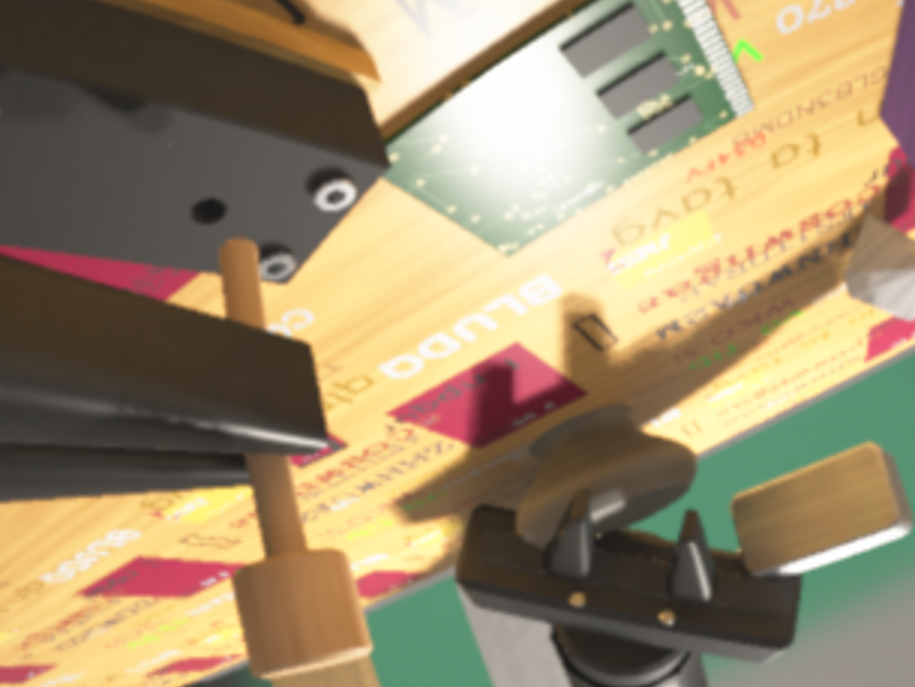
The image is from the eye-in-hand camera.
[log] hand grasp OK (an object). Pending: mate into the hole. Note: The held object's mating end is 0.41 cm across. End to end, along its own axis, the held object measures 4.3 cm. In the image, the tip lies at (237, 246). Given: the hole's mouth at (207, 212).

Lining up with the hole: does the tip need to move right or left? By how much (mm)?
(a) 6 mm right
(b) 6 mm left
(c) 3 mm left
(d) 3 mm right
c

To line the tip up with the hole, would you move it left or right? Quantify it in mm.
3 mm left

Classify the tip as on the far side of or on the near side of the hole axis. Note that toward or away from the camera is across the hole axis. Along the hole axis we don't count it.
Near side

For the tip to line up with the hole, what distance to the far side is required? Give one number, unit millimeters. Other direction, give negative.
7

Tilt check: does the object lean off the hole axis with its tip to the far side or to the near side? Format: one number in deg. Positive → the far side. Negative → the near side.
-4

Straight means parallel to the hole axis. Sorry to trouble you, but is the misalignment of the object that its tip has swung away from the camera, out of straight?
No

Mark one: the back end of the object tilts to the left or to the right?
left
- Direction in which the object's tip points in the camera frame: [-0.28, -0.92, 0.27]
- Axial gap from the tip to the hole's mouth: 11 mm
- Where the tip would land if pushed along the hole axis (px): (222, 167)
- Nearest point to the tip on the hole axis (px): (221, 289)
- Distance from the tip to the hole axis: 8 mm
